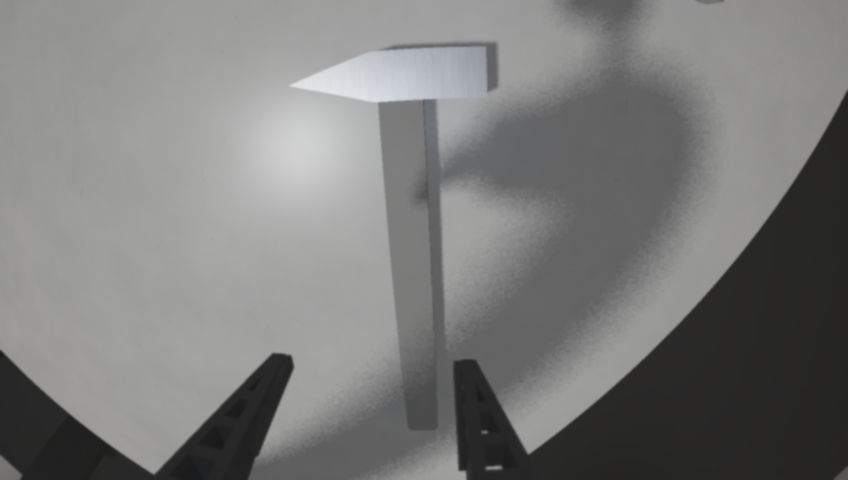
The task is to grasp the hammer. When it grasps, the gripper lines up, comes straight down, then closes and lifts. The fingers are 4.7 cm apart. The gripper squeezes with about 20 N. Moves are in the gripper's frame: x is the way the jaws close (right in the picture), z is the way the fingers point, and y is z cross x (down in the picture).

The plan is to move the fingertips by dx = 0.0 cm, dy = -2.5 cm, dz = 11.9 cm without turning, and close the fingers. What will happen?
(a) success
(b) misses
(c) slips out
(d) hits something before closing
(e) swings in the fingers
a

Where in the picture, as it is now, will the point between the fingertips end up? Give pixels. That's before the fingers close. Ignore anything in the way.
(399, 175)

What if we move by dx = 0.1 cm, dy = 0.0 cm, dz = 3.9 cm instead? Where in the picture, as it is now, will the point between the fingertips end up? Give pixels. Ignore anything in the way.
(388, 296)

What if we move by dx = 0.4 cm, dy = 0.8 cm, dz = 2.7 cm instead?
(394, 333)

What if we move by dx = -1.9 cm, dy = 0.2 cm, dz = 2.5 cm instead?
(325, 320)
